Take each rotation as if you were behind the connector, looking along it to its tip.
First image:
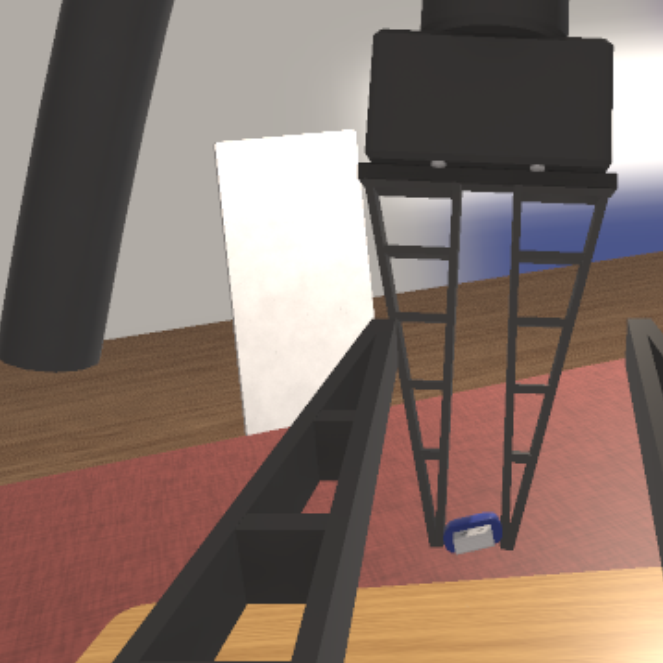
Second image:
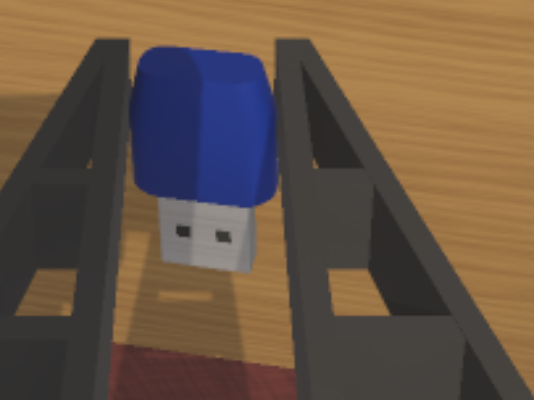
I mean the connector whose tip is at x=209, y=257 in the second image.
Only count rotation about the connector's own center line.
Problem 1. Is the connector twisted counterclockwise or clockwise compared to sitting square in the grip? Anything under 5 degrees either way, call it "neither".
Clockwise

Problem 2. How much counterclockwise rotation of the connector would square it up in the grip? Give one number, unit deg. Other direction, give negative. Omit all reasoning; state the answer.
13.9
